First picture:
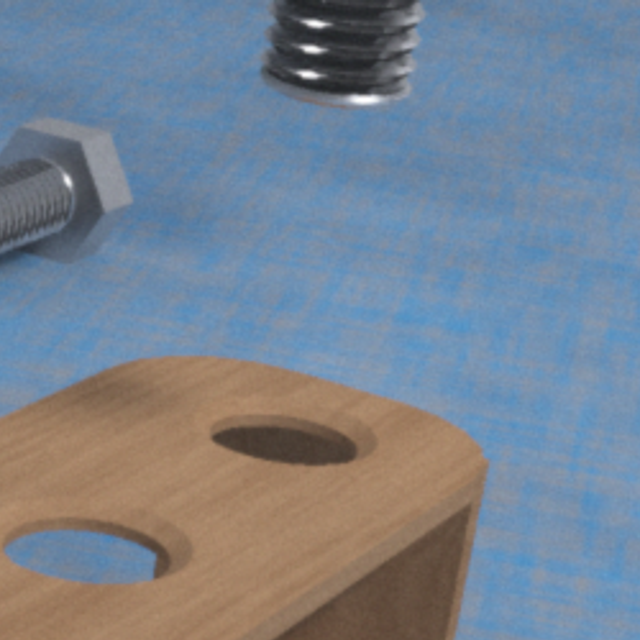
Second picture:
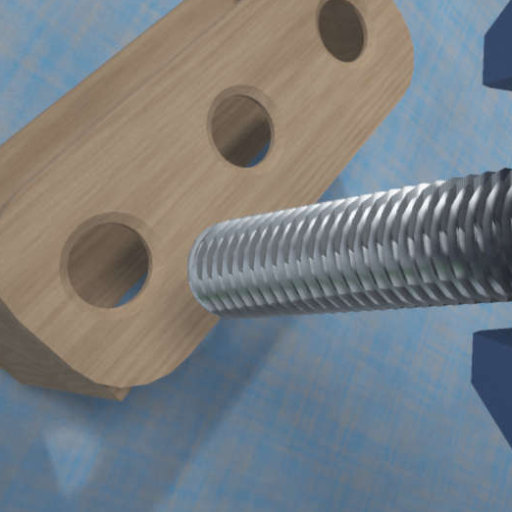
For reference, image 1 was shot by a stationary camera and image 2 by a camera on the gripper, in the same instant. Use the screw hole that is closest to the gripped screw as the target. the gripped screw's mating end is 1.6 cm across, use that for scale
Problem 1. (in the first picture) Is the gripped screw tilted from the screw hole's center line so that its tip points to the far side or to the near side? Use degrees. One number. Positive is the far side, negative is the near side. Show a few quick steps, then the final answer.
If it were straight, the gripped screw would be seen about 78° from end-on
It's seen about 74° from end-on
Its rear end leans 78 - 74 = 4° to the near side, so its tip points to the far side
=> 4

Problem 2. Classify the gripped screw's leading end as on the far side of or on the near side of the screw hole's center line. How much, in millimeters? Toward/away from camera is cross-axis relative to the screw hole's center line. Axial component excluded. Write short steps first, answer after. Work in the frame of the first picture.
The first picture: tip at [333, 87], screw hole at [285, 429]
The second picture: tip at [229, 269], screw hole at [115, 265]
Let g be the gap along the axis, d the offset away from the first picture's camera, and s the offset to the right in the first picture
s ≈ -0.5 mm
In the first picture it looks 35.3 mm out along the axis: 0.94 g + 0.35 d = 35.3
In the second picture it looks 1.4 mm across the axis (down is positive): 0.93 d - 0.37 s = 1.4
Solving: g = 37.1 mm, d = 1.3 mm
=> far side, 1.3 mm

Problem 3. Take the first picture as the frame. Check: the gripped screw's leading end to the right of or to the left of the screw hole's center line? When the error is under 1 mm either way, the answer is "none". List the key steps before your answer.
Tip at [333, 87], screw hole at [285, 429]
Gap along the axis ≈ 37.2 mm
Pushed straight in, it lands at [281, 424]
Its miss has a component of 4.6 px left
Scale that way ≈ 9.25 px/mm
Offset = 4.6 / 9.25 = 0.5 mm
=> none
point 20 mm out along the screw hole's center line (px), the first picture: [312, 252]
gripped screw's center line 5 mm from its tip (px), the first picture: [341, 38]
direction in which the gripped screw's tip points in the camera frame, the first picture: [-0.09, 0.87, 0.48]
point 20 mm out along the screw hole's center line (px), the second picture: [172, 263]
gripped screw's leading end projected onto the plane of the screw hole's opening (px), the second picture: [115, 272]

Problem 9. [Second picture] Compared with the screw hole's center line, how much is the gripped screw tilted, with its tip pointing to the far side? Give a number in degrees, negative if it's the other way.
-1

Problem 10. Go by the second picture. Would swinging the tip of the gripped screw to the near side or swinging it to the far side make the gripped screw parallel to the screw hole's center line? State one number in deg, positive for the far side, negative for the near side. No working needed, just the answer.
1
